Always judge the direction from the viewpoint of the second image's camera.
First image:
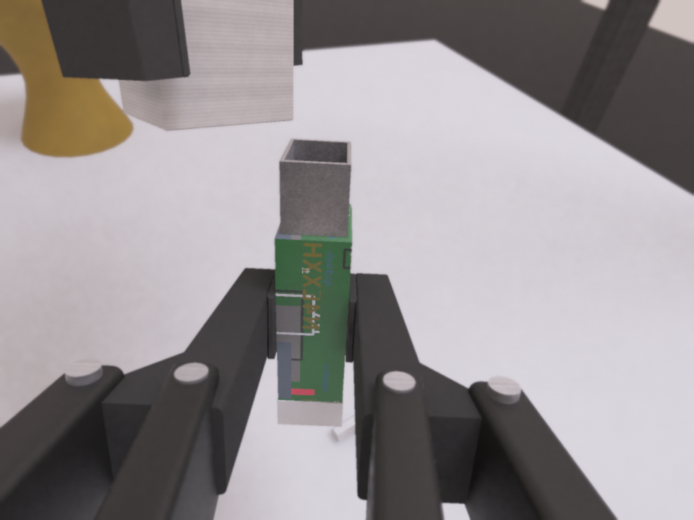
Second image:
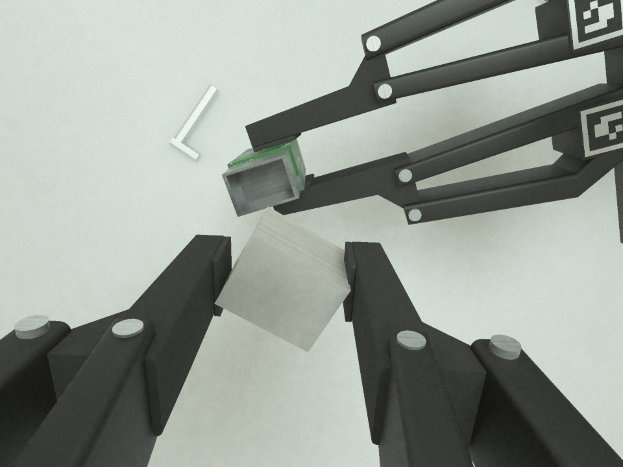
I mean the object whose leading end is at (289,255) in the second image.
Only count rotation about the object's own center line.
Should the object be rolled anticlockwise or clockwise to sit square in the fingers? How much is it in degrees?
anticlockwise, 28°
